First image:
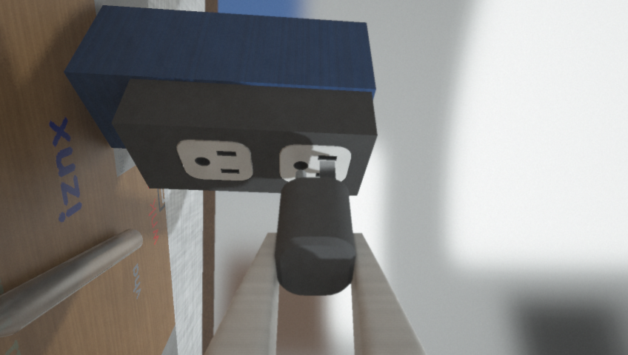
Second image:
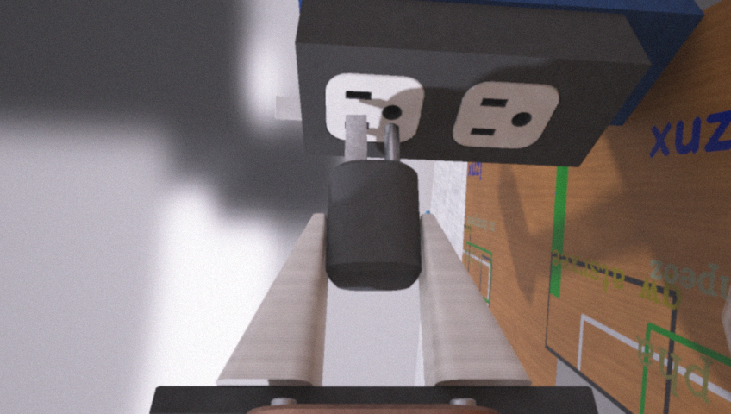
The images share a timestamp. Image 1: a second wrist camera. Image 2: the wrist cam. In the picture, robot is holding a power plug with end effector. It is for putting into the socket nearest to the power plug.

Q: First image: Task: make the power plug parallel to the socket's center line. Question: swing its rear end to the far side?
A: yes
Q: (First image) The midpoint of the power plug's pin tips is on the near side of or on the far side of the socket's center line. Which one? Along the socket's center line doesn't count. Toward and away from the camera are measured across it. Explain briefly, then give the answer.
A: The first image: tip at [314, 173], socket at [314, 166]
The second image: tip at [373, 126], socket at [373, 111]
Let g be the gap along the axis, d the offset away from the first image's camera, and s the offset to the right in the first image
s ≈ 0.2 mm
In the first image it looks 3.0 mm out along the axis: 0.81 g + 0.59 d = 3.0
In the second image it looks 4.5 mm out along the axis: 0.68 g - 0.73 d = 4.5
Solving: g = 4.9 mm, d = -1.6 mm
Answer: near side
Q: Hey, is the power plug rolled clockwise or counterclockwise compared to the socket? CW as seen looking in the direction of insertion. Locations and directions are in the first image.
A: counterclockwise
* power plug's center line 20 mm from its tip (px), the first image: [314, 206]
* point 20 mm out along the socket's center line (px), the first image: [314, 205]
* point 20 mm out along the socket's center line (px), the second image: [373, 159]
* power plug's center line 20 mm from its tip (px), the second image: [373, 184]
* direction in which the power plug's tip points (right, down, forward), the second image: [0.00, -0.94, 0.34]
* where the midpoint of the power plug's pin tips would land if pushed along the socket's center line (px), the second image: [373, 115]
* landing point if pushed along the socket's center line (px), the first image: [314, 164]
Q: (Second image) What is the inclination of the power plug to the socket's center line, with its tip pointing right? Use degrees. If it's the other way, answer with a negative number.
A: 0
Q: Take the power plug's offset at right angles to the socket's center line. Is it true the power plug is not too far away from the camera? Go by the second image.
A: No
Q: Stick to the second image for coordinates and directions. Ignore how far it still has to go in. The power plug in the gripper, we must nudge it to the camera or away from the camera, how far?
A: To the camera, 1.6 mm.
